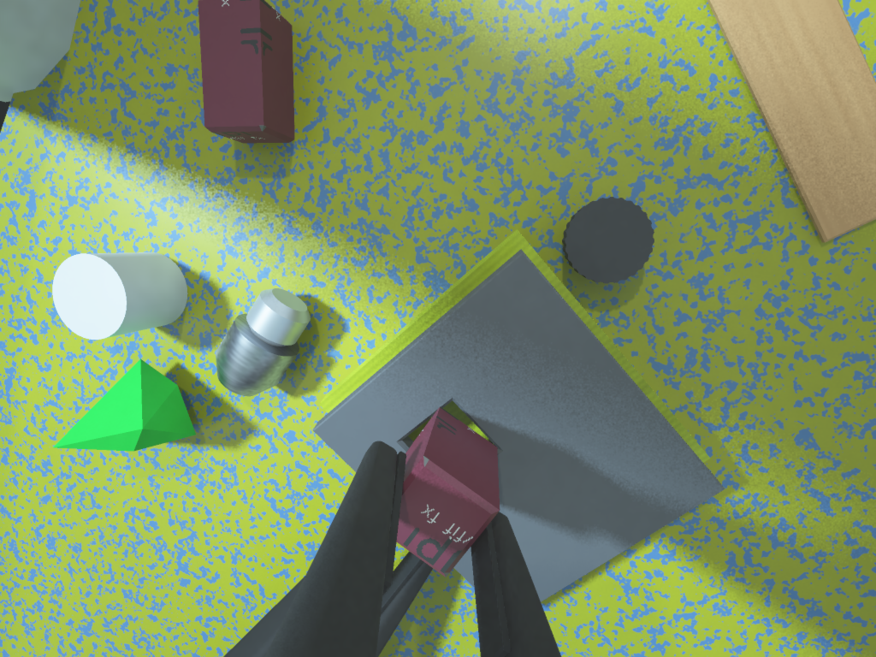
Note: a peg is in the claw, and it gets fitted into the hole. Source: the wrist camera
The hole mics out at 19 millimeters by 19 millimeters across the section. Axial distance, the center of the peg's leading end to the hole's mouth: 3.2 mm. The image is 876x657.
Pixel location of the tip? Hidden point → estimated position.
[448, 451]
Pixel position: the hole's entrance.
[449, 446]
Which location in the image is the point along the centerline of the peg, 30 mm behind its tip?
[437, 506]
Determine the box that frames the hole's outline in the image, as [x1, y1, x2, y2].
[401, 402, 498, 488]
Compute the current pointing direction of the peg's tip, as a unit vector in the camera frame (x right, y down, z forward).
[0.10, -0.14, 0.98]
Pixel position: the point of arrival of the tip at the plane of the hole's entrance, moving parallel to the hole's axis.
[449, 445]
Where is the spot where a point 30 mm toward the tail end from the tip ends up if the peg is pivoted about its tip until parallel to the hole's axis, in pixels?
[440, 526]
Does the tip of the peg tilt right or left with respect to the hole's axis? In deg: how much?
Right, 2.2 degrees
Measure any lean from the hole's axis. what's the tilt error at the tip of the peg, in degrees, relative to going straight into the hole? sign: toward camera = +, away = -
-8.7°
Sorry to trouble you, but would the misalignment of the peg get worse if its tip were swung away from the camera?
Yes
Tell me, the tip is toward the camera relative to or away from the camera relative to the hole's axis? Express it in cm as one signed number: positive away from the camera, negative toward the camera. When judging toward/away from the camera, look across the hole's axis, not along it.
-0.02
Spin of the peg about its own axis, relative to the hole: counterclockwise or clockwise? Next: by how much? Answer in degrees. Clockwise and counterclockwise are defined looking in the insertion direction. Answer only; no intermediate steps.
Counterclockwise, 13.6 degrees
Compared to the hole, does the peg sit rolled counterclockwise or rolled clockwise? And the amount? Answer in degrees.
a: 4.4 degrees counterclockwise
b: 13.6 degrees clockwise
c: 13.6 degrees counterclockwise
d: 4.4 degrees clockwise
c
